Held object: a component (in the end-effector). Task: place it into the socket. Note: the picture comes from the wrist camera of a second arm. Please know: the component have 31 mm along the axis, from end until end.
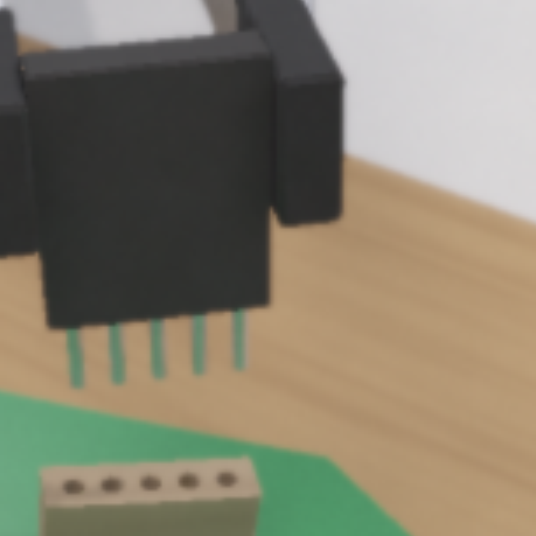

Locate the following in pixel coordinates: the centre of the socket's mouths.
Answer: (150, 482)
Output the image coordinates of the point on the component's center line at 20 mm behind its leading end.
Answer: (150, 176)
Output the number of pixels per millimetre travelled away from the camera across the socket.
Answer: 7.2
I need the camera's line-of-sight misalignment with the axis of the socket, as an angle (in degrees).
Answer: 49
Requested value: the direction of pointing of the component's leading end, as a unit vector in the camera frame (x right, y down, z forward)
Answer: [0.05, 0.89, 0.45]
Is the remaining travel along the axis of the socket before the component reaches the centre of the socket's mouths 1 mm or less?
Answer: no
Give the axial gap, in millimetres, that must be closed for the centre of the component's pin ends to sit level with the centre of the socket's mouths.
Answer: 11.9 mm
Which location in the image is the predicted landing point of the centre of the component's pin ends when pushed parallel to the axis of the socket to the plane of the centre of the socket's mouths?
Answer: (150, 480)
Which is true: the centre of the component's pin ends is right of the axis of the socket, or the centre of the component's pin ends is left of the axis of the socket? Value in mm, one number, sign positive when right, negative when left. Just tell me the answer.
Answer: 0.0
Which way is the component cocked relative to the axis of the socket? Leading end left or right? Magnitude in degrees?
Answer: 6° right
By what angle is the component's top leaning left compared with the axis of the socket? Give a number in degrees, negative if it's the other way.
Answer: 6
